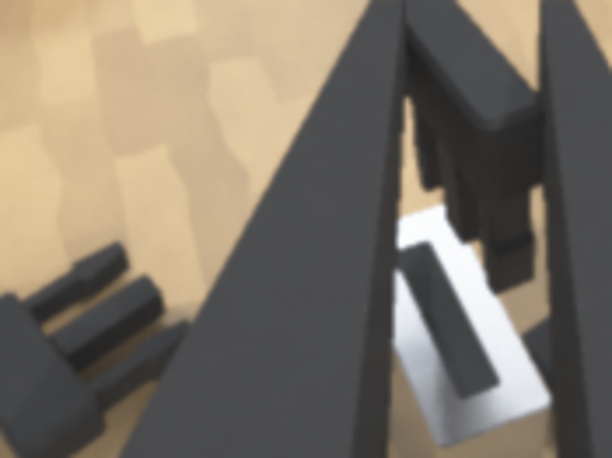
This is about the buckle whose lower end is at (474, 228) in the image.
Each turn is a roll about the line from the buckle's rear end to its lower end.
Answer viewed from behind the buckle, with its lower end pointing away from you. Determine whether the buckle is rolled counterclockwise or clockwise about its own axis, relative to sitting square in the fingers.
Counterclockwise
